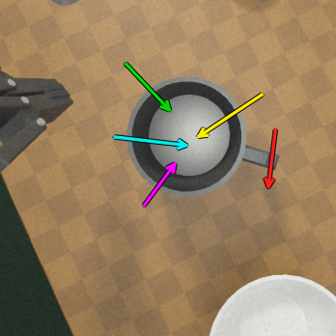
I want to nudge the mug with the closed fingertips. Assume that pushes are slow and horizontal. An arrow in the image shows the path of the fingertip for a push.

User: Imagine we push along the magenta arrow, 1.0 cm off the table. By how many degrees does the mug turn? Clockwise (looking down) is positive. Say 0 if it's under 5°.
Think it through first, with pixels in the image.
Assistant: The push goes from (144, 205) to (174, 164).
In the image, it goes mostly up.
The center of mass is at (195, 137).
The push's line passes through the center of mass.
Pushing up, through the center of mass, slides it with almost no turn.
Answer: 0
